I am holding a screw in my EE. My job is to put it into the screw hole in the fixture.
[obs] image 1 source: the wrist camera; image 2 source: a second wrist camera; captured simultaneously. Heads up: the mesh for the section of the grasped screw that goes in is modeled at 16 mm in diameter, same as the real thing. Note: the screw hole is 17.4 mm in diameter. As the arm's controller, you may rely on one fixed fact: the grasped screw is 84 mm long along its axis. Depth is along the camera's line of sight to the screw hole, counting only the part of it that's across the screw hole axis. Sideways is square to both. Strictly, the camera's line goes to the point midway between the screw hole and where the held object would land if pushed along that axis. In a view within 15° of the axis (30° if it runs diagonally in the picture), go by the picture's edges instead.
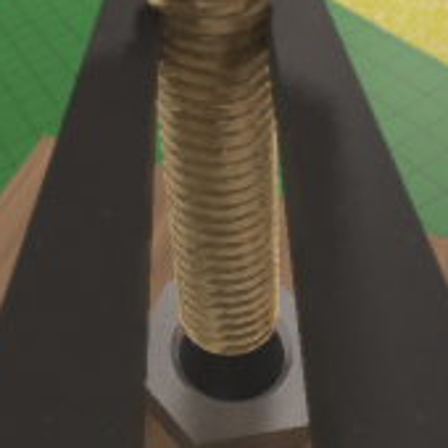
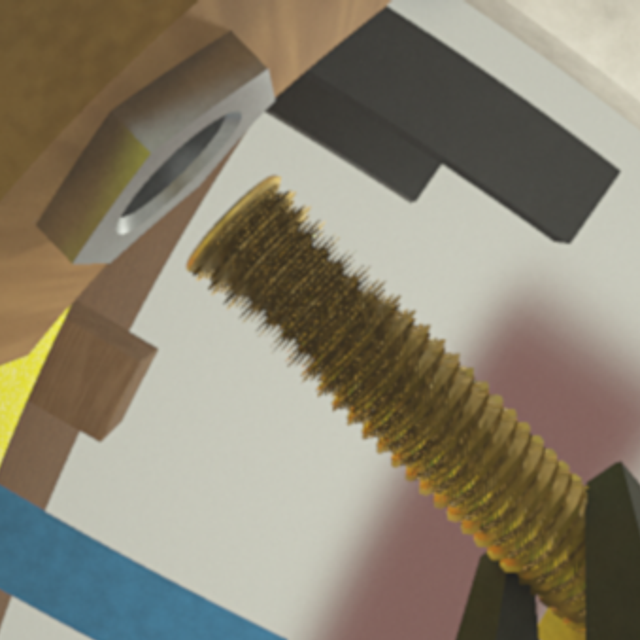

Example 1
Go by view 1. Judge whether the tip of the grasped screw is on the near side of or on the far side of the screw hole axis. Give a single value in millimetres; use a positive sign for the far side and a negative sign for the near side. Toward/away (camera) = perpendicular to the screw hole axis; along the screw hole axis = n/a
0.1
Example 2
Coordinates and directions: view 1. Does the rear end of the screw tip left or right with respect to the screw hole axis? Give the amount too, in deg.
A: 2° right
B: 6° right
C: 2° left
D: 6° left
C
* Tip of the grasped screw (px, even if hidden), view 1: (229, 312)
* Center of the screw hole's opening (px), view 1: (231, 347)
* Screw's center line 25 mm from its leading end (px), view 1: (222, 202)
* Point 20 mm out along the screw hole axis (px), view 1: (231, 265)
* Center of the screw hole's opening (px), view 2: (179, 172)
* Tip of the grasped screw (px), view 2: (229, 220)
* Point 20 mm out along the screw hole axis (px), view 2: (291, 289)
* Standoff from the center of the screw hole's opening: 8.7 mm
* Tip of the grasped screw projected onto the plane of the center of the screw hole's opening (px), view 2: (181, 170)
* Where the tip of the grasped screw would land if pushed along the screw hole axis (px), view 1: (229, 346)
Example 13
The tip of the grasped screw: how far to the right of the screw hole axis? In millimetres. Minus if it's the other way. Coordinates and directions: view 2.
0.4
